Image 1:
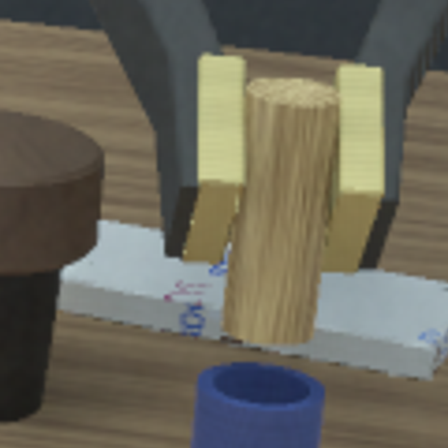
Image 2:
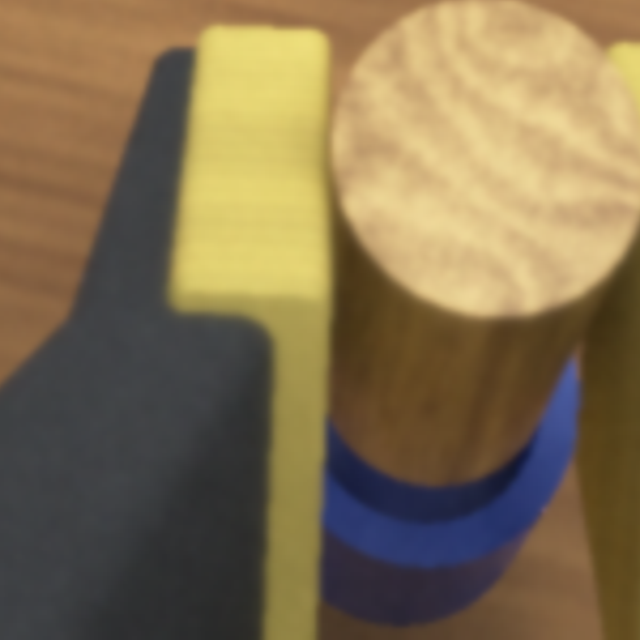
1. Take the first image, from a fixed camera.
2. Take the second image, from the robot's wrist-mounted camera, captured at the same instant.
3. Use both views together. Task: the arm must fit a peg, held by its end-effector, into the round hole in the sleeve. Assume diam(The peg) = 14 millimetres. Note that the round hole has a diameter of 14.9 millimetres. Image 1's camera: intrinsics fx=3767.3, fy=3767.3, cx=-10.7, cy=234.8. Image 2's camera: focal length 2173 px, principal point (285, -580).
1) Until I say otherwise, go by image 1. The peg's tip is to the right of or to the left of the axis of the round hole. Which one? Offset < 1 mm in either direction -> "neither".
neither
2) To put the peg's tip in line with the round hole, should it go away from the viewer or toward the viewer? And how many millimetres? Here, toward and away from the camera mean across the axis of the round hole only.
0 mm
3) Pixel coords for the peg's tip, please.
(267, 329)
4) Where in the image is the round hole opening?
(261, 386)
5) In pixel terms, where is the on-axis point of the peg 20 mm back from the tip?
(281, 203)
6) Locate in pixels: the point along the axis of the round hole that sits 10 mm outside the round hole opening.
(267, 324)
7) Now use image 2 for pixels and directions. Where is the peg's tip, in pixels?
(432, 354)
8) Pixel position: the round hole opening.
(421, 390)
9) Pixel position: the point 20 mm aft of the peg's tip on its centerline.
(459, 258)
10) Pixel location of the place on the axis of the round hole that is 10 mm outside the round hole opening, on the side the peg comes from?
(433, 351)
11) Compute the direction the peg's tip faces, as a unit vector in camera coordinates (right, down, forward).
[-0.01, 0.59, 0.81]
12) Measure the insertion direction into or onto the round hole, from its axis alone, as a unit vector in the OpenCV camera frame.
[-0.02, 0.59, 0.81]
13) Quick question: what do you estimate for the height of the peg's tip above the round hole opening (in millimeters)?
9 mm
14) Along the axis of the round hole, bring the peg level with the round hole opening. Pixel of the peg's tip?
(421, 390)
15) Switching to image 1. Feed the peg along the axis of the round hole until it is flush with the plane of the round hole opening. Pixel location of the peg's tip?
(261, 386)
